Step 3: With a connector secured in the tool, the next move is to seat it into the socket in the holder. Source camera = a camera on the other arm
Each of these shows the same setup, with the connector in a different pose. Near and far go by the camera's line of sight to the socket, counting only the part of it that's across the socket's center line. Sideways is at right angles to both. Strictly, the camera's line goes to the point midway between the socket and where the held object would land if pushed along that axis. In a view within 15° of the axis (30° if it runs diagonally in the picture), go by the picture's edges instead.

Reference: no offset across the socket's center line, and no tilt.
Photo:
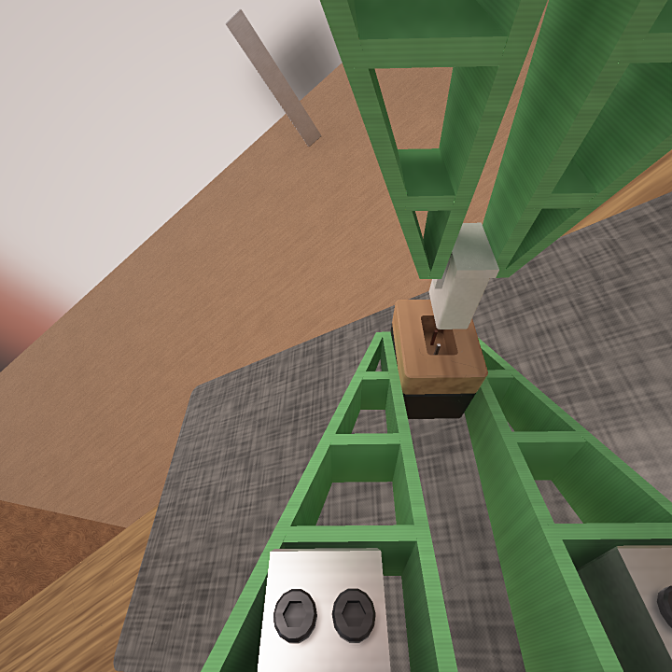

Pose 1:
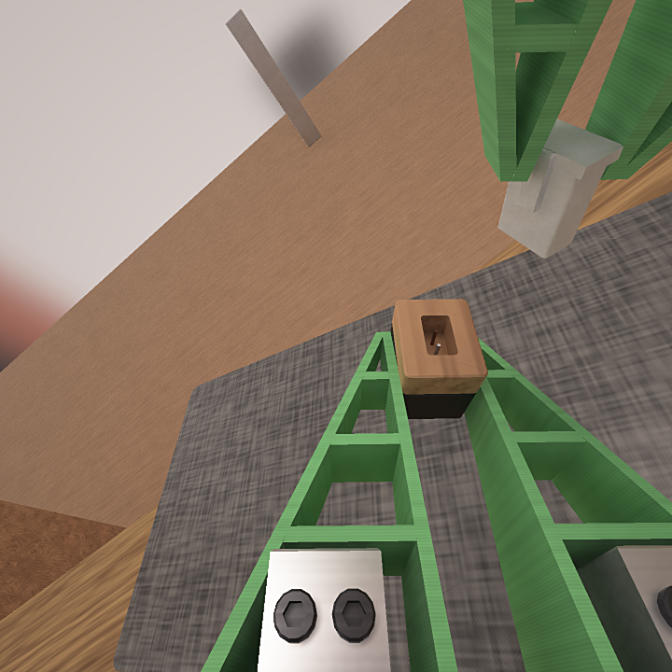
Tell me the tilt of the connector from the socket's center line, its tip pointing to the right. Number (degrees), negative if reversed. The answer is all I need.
7
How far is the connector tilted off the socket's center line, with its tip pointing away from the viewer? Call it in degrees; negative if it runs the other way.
5
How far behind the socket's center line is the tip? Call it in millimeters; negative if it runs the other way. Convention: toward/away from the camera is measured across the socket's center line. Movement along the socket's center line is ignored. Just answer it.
8.1
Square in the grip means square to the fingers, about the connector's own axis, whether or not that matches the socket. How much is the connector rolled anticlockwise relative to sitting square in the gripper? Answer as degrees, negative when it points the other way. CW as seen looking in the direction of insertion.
30
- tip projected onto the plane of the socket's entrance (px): (487, 325)

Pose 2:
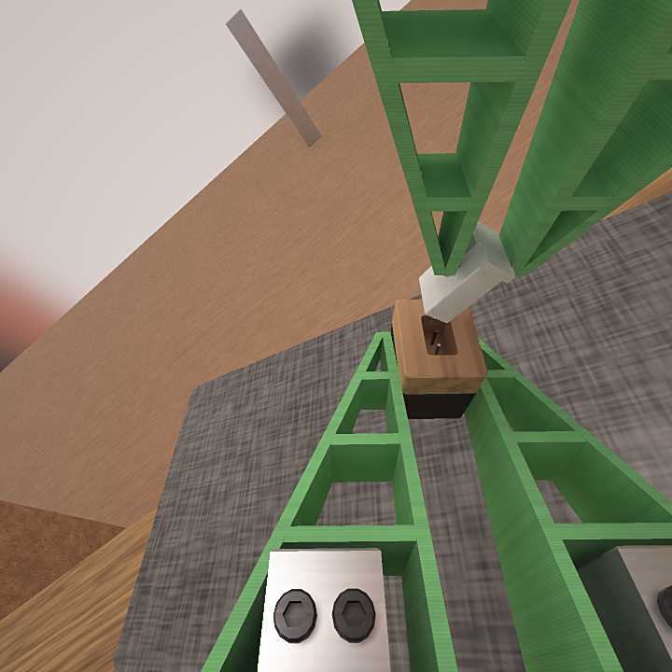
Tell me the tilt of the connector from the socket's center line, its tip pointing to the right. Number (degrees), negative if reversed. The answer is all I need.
-28
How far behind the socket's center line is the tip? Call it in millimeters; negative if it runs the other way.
2.3
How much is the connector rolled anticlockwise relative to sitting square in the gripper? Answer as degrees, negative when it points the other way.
0
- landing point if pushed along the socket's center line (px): (425, 322)
